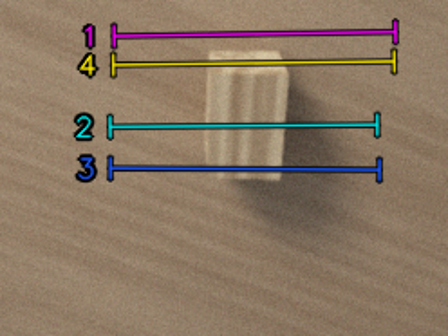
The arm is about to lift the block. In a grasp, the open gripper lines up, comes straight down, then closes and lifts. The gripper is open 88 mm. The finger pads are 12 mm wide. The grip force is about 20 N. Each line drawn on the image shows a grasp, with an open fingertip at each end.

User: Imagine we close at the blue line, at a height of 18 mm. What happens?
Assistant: It's held firmly, and lifts cleanly.
